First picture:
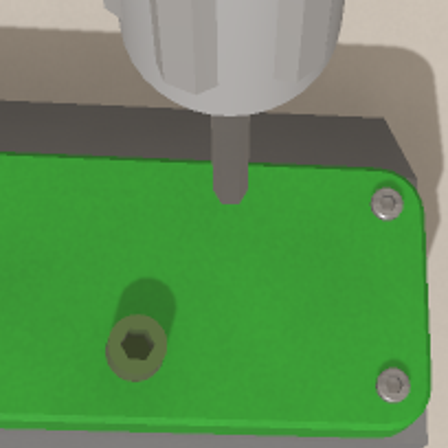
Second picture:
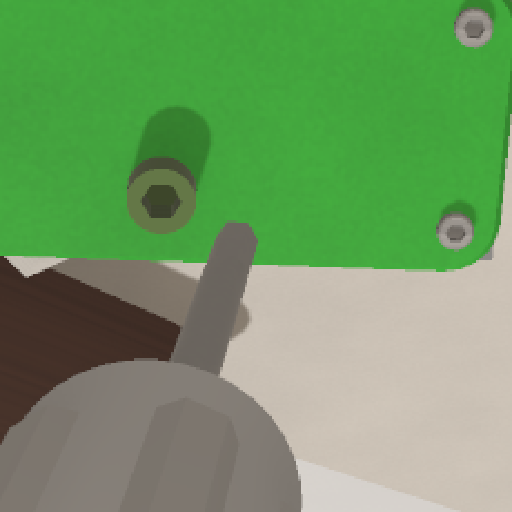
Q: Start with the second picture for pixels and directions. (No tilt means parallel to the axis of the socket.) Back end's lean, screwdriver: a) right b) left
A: b
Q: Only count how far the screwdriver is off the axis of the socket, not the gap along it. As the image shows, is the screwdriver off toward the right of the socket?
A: Yes
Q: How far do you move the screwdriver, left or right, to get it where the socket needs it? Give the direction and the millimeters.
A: 7.4 mm left
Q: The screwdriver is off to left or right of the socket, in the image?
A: Right
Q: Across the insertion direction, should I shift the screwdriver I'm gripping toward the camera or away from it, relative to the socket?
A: I should shift it away from the camera.
